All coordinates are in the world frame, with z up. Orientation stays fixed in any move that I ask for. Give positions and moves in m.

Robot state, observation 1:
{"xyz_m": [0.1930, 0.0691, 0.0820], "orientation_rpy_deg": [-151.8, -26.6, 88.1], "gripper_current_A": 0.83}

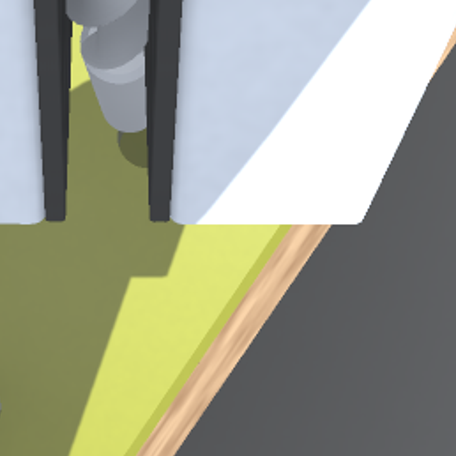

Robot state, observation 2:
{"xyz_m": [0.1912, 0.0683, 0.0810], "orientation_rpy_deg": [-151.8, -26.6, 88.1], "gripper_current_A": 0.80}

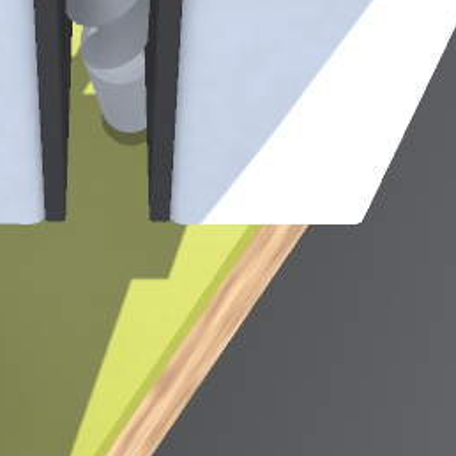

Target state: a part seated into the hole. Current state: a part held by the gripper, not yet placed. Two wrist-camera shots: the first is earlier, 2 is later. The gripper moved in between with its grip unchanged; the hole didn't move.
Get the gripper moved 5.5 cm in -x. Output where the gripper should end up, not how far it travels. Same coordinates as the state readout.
[0.1362, 0.0683, 0.0810]
